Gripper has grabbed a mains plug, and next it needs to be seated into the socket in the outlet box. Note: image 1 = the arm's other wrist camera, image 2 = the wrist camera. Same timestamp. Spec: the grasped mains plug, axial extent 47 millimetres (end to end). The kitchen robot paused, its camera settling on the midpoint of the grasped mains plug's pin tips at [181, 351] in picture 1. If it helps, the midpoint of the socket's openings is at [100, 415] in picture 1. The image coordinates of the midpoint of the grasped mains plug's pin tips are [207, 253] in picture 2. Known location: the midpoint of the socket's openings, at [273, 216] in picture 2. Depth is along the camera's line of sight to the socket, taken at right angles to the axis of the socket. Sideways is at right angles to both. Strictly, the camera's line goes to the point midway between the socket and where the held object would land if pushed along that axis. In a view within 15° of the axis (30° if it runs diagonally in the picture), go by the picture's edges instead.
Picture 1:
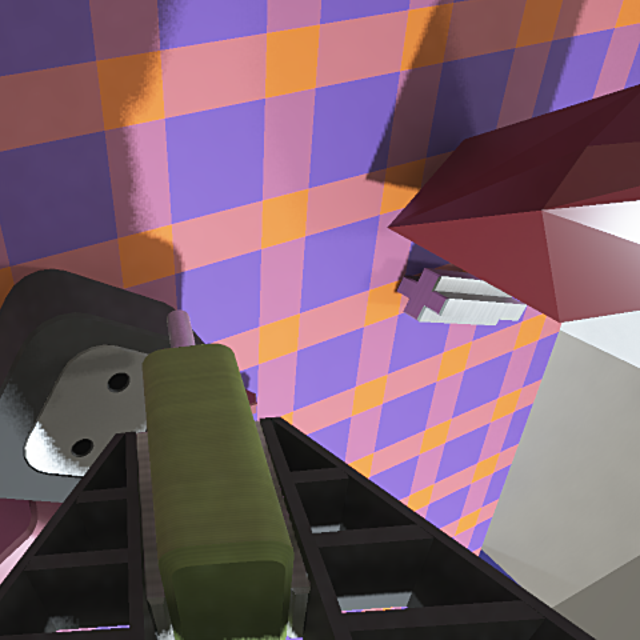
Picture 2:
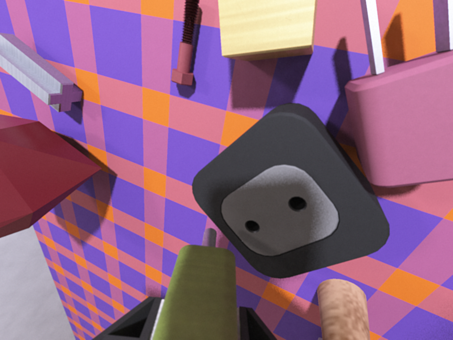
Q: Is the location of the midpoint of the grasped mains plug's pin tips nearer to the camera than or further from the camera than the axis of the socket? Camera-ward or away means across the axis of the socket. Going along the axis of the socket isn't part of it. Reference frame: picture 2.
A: Further

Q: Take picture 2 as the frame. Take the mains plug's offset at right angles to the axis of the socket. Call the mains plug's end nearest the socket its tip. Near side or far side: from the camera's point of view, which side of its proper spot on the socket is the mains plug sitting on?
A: Far side

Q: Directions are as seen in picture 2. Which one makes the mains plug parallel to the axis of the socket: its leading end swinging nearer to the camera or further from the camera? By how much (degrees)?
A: 10° nearer

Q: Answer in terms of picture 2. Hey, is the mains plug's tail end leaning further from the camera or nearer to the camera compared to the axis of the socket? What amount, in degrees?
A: 10° nearer

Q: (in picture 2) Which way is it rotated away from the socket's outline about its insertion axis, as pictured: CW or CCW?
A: CCW

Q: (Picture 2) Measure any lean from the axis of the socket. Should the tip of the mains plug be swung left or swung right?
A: It should be swung right.

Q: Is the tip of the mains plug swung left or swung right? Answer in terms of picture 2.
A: It's swung left.

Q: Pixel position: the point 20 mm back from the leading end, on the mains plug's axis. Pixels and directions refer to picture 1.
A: [197, 438]

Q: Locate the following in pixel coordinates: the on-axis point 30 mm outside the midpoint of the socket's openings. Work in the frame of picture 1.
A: [153, 534]

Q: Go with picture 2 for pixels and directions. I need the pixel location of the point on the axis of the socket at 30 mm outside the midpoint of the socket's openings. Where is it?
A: [247, 298]

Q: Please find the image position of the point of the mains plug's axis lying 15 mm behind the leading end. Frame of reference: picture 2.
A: [202, 291]

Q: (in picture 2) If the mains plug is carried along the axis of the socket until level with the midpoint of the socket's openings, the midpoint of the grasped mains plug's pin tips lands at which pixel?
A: [218, 236]

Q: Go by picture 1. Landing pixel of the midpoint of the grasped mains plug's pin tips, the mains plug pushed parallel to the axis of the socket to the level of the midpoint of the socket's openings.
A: [162, 326]

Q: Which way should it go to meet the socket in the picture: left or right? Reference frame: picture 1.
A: Left
